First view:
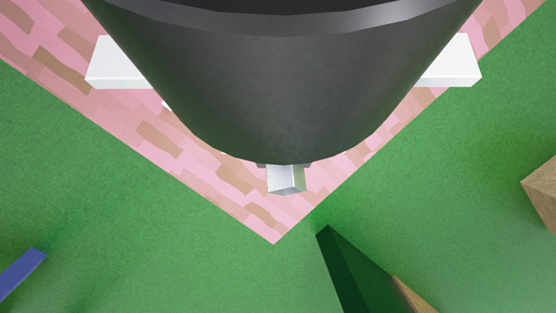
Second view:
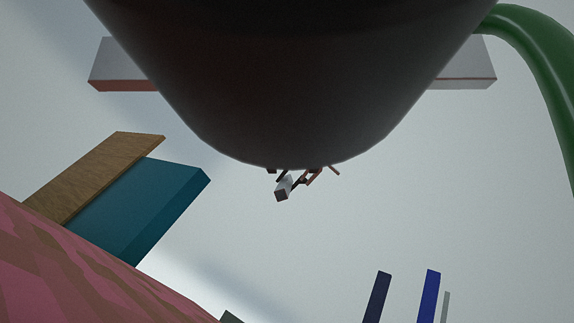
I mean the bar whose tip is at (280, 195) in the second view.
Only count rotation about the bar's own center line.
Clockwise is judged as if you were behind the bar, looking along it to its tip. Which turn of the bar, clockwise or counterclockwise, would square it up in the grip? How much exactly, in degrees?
Clockwise, 30°
